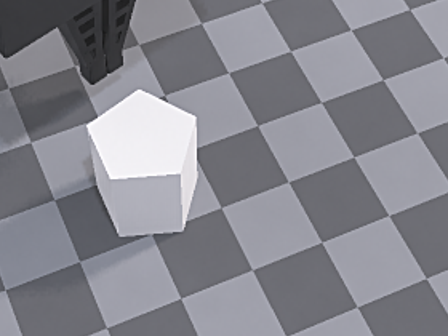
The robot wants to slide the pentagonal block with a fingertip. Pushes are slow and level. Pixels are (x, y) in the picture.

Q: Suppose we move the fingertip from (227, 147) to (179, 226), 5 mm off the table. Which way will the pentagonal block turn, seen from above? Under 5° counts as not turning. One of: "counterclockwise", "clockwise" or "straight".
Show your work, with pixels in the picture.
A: In the picture, it goes mostly down.
The center of mass is at (145, 167). Projected to the push's height, it's at (147, 189).
The push's line passes right of the center of mass.
Pushing down, right of the center of mass, turns it clockwise.
Answer: clockwise
